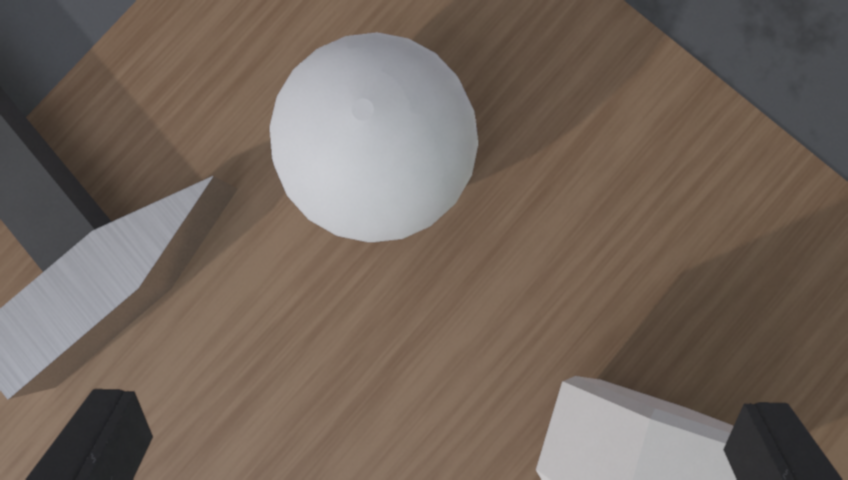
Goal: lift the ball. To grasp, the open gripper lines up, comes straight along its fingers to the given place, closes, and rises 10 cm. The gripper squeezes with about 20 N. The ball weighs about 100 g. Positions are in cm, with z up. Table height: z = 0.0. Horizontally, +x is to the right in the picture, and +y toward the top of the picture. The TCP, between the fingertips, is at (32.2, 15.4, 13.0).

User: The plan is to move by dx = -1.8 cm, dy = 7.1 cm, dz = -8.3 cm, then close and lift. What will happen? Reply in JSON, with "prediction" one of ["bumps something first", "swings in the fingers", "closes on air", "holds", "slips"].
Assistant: {"prediction": "holds"}
